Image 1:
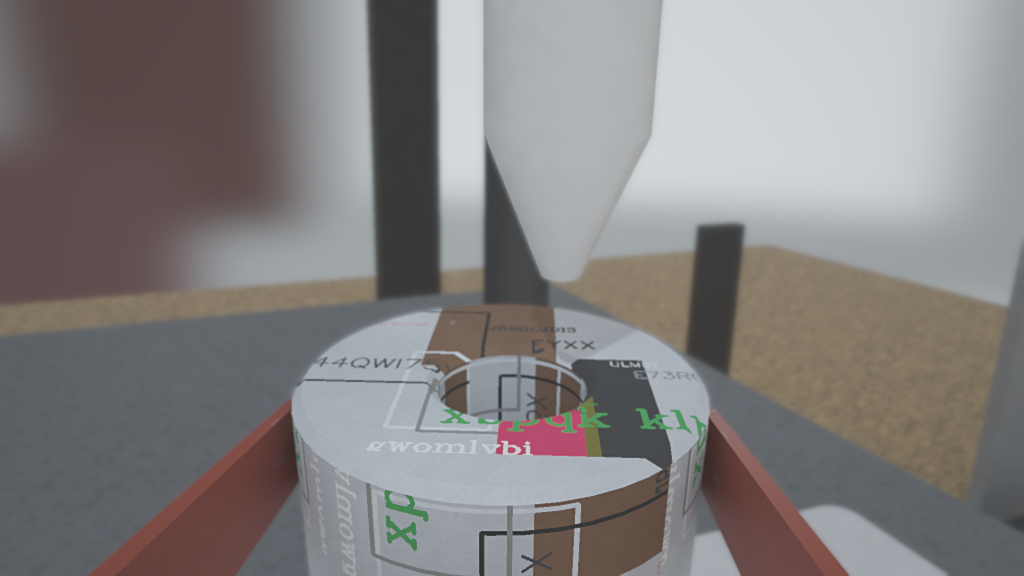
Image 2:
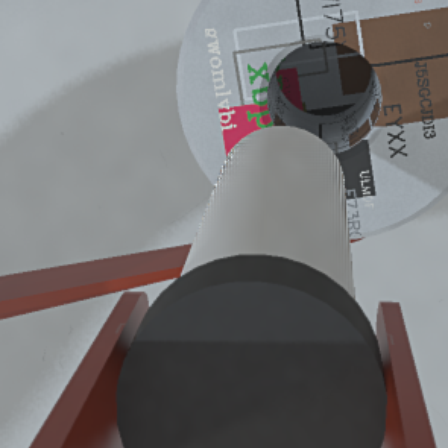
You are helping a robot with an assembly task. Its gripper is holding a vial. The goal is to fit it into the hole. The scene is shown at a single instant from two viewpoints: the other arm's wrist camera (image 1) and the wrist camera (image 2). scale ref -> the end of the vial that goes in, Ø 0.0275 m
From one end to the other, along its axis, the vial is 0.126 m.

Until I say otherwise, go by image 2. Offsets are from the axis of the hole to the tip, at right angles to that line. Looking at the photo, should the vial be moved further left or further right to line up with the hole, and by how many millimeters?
Further right, 9.4 mm
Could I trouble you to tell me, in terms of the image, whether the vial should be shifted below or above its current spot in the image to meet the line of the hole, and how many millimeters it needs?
Above, 10.2 mm
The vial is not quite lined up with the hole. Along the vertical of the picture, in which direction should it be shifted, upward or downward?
Upward
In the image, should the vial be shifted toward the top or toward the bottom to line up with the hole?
Toward the top
